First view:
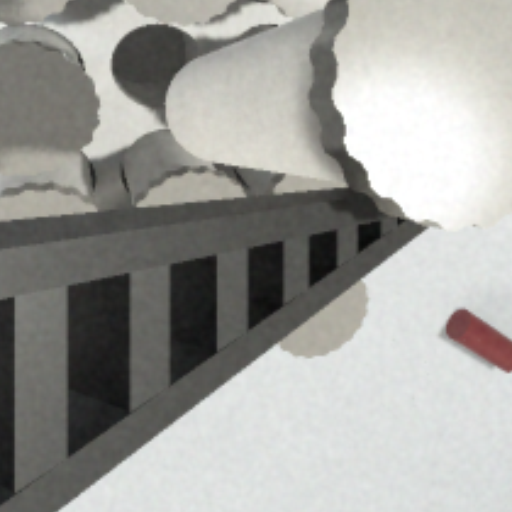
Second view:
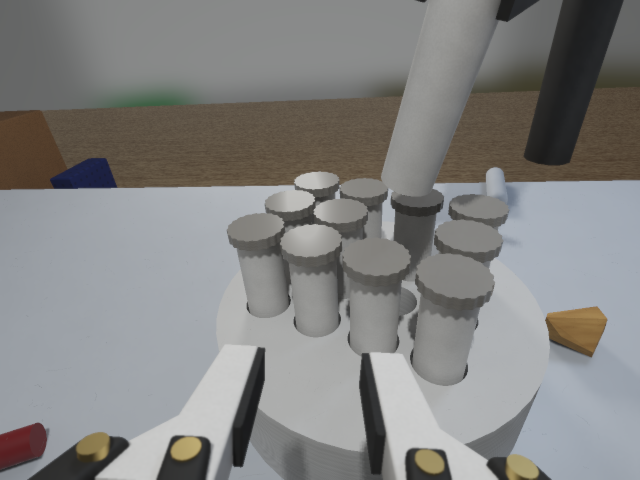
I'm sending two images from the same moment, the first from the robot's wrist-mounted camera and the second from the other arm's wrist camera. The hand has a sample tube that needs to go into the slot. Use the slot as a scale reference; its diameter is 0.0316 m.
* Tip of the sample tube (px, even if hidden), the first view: (224, 108)
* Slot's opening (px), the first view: (160, 66)
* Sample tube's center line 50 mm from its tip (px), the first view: (291, 101)
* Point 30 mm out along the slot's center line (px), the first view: (171, 81)
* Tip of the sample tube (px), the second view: (406, 183)
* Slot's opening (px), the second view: (393, 299)
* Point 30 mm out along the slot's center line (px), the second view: (396, 264)
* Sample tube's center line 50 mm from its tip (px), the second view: (436, 90)
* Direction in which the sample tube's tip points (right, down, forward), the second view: [-0.12, 0.74, 0.66]
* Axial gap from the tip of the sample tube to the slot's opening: 90.0 mm
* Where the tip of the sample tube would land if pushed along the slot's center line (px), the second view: (396, 305)
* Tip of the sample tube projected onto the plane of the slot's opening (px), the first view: (174, 56)
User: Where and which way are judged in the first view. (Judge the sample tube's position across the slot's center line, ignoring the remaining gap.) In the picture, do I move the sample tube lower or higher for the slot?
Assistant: Move it lower in the picture.
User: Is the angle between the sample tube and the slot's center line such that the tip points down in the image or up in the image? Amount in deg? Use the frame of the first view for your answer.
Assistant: Down, 13 degrees
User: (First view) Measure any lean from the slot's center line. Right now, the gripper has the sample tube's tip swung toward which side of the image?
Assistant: Left
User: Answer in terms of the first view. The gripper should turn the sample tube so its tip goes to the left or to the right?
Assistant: So the tip goes to the right.
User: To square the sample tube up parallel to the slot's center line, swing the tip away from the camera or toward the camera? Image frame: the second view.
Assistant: Toward
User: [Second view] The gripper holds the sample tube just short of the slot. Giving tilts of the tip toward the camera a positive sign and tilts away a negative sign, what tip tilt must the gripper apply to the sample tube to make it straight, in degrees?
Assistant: +8°
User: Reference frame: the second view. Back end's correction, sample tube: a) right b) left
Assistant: b
